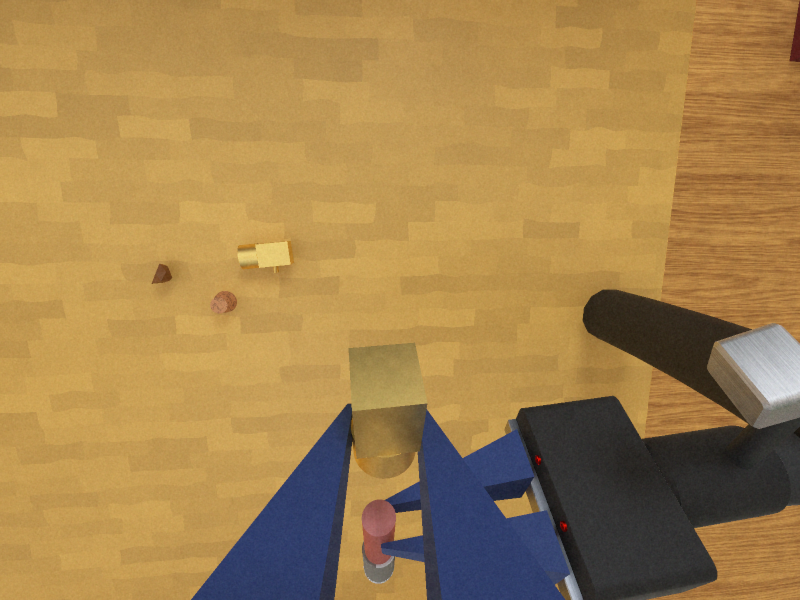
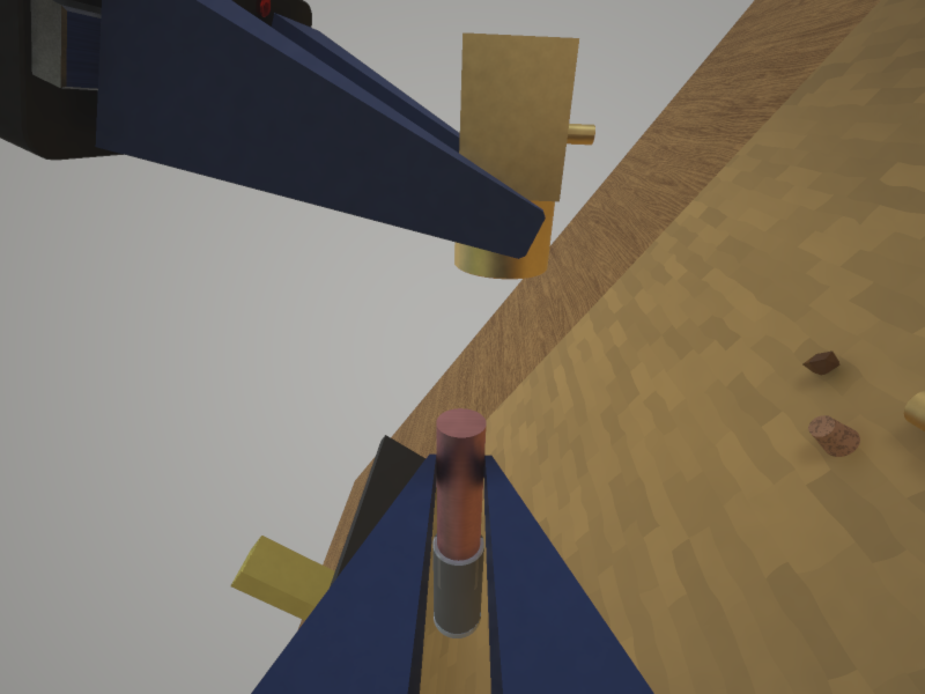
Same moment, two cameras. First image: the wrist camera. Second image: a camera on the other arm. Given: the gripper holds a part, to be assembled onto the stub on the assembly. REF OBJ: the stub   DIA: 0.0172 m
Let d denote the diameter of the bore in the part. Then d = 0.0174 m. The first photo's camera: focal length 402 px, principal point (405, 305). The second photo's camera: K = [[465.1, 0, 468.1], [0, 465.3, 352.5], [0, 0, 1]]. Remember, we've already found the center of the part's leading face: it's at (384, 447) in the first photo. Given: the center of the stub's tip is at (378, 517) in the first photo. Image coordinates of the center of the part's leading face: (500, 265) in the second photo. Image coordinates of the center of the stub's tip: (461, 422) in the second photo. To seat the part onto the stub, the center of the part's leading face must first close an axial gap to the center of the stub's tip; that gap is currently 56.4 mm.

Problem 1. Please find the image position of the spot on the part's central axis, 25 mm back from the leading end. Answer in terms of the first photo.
(385, 417)
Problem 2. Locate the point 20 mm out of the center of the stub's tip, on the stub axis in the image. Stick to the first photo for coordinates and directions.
(378, 503)
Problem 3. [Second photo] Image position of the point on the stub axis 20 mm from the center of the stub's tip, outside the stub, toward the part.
(462, 371)
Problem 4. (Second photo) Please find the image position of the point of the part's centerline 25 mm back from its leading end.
(507, 170)
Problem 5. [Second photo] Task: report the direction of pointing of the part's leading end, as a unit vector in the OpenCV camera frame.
[-0.04, 0.89, 0.45]
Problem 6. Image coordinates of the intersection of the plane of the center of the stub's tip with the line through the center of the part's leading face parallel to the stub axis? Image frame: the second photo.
(491, 429)
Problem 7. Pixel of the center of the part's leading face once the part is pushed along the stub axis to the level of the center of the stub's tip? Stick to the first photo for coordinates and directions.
(383, 495)
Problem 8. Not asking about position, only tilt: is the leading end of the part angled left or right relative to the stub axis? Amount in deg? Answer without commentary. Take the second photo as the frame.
0.9 degrees left
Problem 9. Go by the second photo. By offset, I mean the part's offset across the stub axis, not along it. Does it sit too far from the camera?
No.
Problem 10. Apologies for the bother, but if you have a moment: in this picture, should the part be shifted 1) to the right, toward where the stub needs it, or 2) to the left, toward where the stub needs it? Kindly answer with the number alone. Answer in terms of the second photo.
2
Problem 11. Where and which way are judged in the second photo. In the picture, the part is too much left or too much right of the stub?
Too much right
